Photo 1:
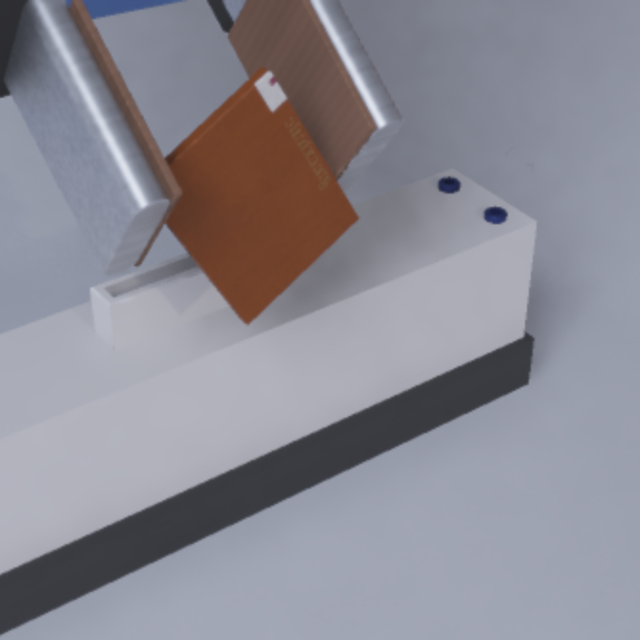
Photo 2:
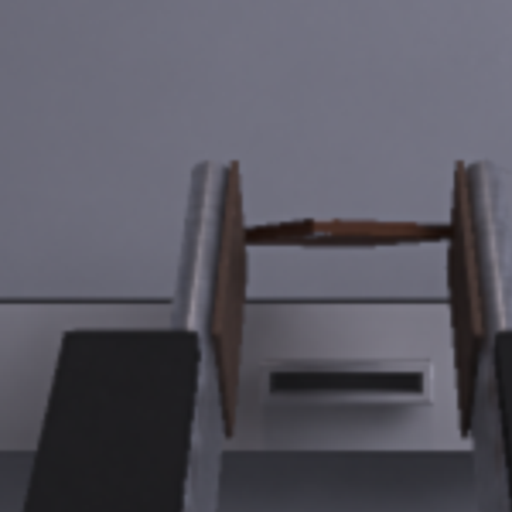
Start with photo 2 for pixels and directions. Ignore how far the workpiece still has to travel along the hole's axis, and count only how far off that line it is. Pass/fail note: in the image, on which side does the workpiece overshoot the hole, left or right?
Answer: Left

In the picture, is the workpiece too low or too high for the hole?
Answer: It's too high in the picture.

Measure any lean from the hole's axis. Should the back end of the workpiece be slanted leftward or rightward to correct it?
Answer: It should be slanted leftward.

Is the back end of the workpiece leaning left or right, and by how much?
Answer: Right, 29°
